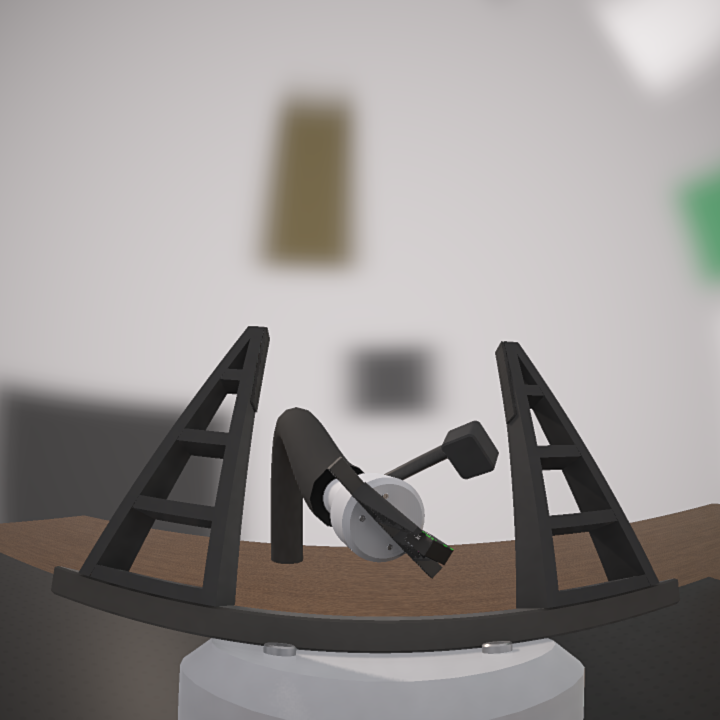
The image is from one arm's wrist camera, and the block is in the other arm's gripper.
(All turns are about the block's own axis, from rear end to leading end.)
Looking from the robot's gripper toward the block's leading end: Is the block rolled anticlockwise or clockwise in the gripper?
clockwise
